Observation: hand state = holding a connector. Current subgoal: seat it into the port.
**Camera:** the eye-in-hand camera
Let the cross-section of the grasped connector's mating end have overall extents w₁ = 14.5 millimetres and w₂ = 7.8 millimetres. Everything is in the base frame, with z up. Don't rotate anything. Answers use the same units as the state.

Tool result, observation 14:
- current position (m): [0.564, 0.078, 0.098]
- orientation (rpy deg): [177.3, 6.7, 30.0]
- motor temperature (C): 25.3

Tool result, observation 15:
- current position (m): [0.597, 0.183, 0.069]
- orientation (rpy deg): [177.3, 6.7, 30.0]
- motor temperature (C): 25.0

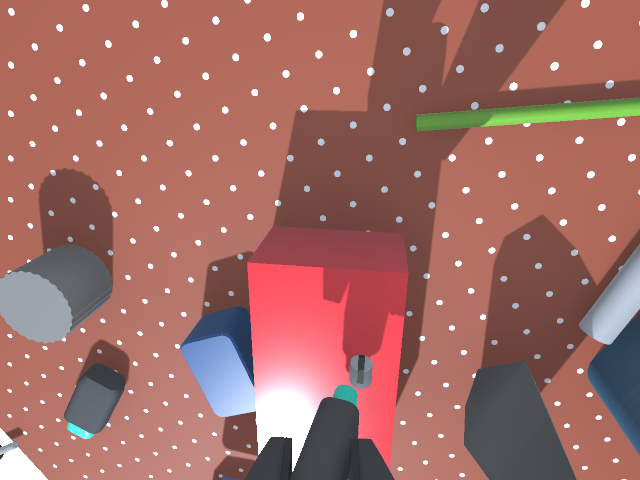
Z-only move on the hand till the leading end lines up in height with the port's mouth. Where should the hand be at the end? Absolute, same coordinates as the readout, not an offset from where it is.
[0.597, 0.183, 0.060]
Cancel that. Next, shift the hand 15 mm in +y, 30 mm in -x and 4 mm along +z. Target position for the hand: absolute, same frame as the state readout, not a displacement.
[0.567, 0.198, 0.073]
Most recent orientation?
[177.3, 6.7, 30.0]
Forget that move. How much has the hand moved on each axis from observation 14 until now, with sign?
[0.033, 0.105, -0.029]
